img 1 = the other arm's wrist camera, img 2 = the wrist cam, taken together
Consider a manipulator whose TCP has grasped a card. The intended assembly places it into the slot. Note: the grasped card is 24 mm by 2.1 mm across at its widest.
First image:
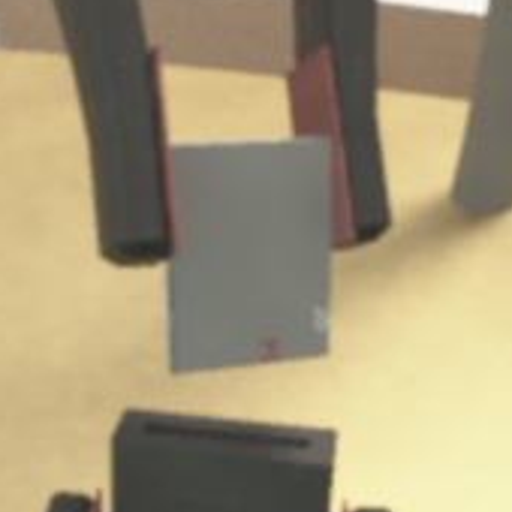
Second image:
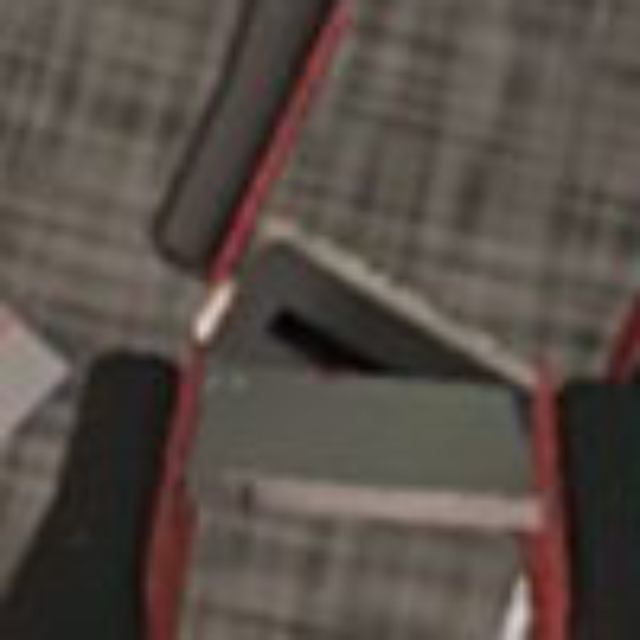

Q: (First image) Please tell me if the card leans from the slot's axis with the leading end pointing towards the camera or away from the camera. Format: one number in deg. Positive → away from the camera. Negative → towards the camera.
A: -7.4
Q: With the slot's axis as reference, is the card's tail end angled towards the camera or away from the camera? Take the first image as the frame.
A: away
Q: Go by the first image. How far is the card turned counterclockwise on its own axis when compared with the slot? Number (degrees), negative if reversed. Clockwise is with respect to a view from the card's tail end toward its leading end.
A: 26.6
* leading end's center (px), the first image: (250, 364)
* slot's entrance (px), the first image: (226, 435)
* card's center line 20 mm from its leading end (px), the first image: (248, 226)
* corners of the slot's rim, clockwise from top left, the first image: (145, 422), (310, 439), (309, 449), (141, 431)
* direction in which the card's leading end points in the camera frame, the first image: [0.01, 0.98, 0.21]
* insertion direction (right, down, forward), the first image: [-0.06, 0.94, 0.33]
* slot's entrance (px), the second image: (396, 393)
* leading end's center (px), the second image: (365, 388)
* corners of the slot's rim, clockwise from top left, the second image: (281, 302), (530, 452), (511, 481), (263, 332)
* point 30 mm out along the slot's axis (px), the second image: (400, 434)
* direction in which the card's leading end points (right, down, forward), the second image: [-0.06, 0.00, 1.00]
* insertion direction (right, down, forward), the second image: [-0.06, 0.14, 0.99]
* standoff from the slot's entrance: 12 mm
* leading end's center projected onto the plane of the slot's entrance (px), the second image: (366, 375)
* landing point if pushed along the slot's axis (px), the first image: (246, 437)
